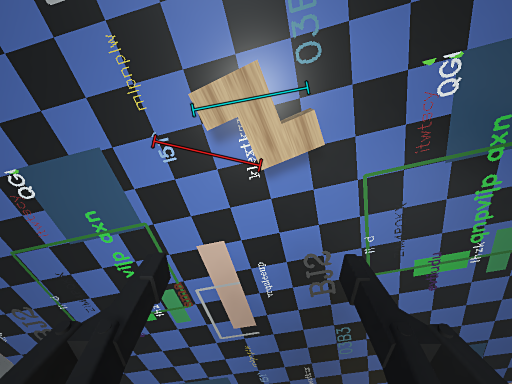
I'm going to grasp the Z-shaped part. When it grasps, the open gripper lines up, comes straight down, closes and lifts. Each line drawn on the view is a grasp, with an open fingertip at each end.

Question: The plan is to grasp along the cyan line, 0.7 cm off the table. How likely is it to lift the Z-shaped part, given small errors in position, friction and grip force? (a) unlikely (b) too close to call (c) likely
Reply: c
